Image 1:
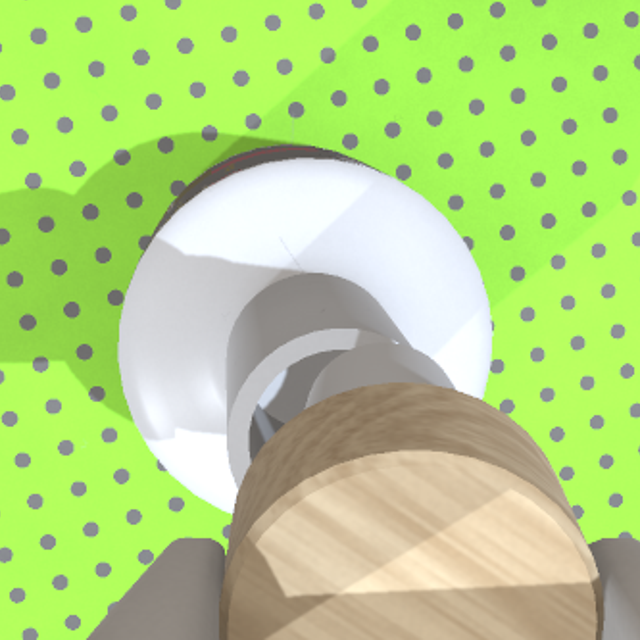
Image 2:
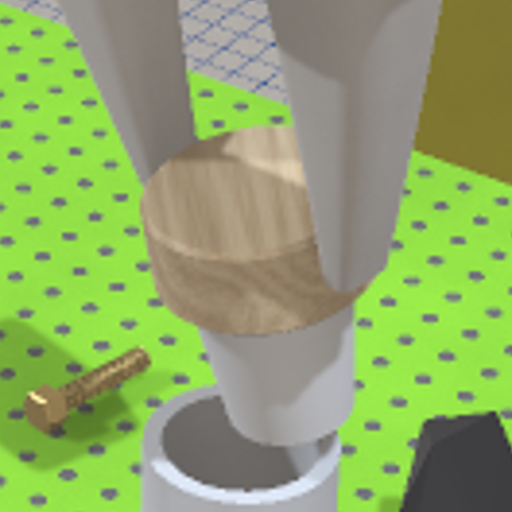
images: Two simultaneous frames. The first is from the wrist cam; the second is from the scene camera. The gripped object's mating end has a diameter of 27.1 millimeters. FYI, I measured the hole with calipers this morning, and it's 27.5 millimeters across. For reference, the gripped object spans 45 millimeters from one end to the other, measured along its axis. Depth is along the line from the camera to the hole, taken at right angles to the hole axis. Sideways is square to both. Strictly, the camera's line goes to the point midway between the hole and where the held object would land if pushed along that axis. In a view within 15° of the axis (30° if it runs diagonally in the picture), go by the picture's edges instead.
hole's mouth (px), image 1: [340, 439]
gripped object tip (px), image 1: [382, 412]
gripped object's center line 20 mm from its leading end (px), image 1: [392, 489]
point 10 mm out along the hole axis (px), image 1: [348, 464]
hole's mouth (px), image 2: [241, 441]
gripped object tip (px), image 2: [291, 405]
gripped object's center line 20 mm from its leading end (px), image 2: [275, 311]
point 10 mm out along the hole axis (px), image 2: [243, 394]
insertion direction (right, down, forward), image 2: [0.02, 0.86, 0.51]
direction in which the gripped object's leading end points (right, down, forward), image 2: [0.19, 0.83, 0.52]
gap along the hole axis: 8 mm
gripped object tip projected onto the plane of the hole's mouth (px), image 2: [289, 441]
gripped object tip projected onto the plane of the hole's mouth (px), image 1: [373, 396]
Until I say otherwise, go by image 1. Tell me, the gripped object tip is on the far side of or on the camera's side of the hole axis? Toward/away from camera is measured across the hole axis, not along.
camera's side
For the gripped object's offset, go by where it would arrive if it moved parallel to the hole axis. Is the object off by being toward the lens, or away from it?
Toward the lens, 4 mm.
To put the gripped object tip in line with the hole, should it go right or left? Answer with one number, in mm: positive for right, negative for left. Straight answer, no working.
-7
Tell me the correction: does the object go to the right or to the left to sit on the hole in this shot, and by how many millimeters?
To the left, 7 millimeters
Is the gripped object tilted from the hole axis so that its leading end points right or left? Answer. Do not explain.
right
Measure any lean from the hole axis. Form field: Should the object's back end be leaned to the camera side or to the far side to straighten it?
The back end should be leaned 6° to the camera side.
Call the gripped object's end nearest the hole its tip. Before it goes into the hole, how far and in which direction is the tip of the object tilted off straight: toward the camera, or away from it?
6° toward the camera
